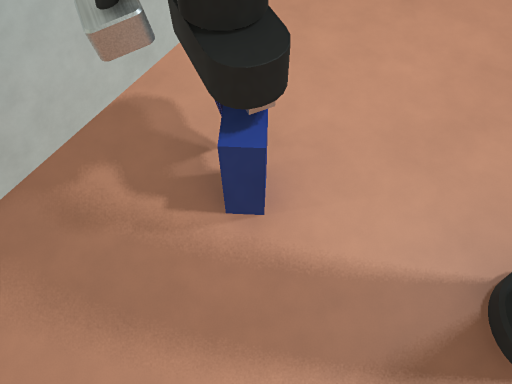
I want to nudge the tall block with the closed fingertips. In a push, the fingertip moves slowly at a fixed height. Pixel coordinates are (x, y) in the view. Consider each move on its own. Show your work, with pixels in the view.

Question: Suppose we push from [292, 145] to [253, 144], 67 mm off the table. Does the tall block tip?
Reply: Center of mass: [245, 161]
The push is 67 mm up, and the edge of the base is 17 mm past the center of mass.
Tipping takes table friction over about 0.3, and most tables have more.
Answer: Yes.

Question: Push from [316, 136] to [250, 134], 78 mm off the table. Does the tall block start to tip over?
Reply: Center of mass: [245, 161]
The push is 78 mm up, and the edge of the base is 17 mm past the center of mass.
Tipping takes table friction over about 0.2, and most tables have more.
Answer: Yes
